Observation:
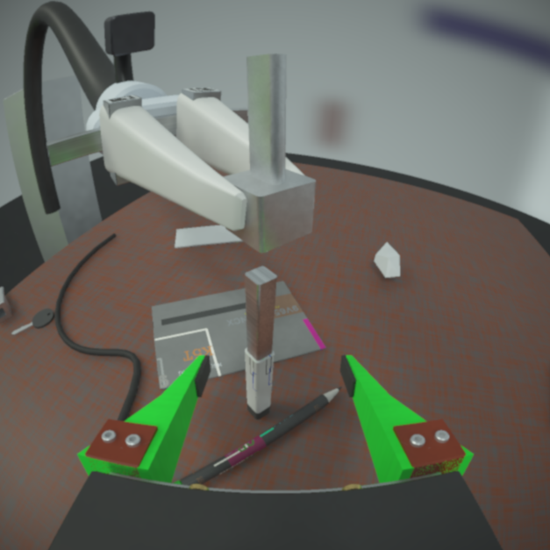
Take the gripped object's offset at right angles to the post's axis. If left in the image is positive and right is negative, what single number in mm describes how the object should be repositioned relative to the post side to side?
+2 mm

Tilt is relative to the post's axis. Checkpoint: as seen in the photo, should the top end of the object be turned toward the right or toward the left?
right

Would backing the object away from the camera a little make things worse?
No

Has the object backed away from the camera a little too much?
No

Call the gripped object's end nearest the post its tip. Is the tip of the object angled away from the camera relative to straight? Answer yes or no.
yes
